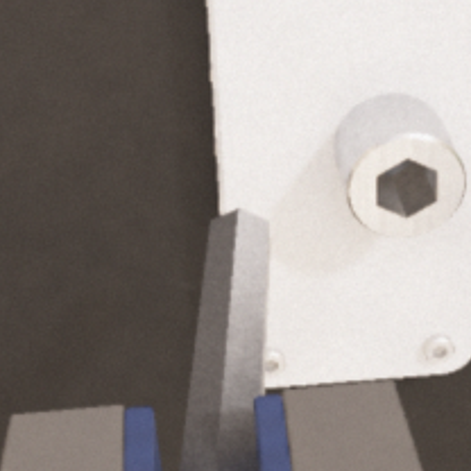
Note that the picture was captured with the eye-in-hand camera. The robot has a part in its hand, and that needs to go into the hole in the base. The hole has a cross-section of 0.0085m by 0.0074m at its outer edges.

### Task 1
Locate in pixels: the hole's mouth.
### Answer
[407, 188]

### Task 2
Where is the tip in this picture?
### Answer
[240, 231]

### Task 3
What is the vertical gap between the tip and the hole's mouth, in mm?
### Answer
3.8 mm

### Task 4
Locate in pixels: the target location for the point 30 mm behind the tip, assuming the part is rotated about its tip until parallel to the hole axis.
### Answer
[265, 437]

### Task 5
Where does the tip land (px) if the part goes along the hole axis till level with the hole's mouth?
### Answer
[238, 212]

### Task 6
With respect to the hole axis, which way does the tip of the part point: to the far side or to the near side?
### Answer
near side

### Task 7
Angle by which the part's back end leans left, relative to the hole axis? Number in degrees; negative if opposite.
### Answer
+8

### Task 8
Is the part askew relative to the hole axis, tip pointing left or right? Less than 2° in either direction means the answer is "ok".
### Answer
right
